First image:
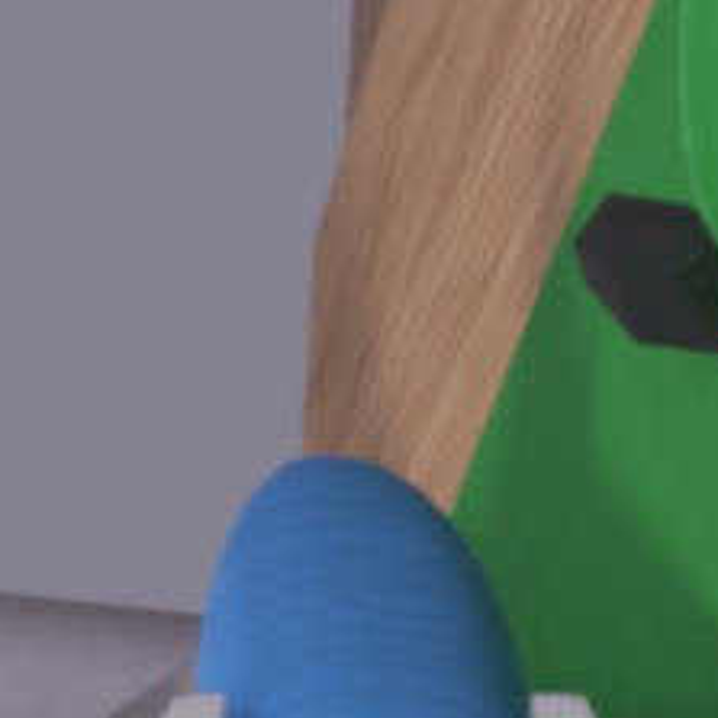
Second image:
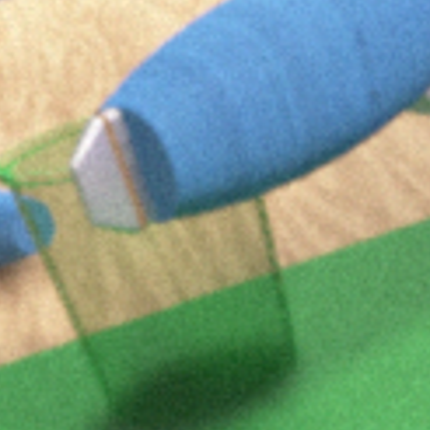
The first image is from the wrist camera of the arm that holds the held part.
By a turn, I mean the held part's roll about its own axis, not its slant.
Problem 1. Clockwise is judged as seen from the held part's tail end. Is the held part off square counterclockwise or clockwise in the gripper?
clockwise
